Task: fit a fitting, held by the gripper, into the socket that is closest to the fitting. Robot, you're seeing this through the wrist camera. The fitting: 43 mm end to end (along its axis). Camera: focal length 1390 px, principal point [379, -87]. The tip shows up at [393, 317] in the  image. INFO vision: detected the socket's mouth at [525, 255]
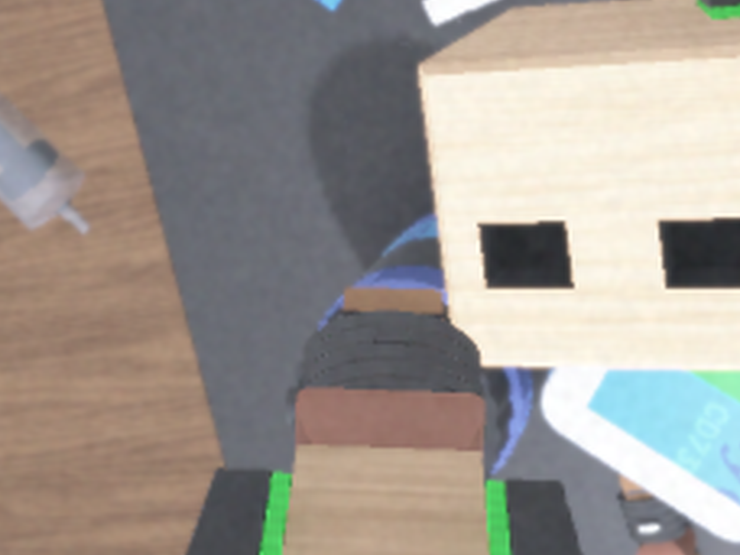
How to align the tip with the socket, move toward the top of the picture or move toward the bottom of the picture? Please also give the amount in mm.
Down, 1.9 mm

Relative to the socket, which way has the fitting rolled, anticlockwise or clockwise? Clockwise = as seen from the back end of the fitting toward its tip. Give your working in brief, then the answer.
Across its tip, its midline runs from [347, 316] to [439, 319]
Matched to the socket, that would run from [347, 323] to [438, 311]
So it's rolled about 11° clockwise
So: Clockwise

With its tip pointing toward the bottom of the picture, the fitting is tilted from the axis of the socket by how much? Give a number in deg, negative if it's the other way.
-8
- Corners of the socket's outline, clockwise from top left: [477, 222], [566, 220], [574, 288], [485, 288]
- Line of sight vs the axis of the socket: 24°
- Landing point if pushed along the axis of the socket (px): [473, 232]
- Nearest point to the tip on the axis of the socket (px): [453, 346]
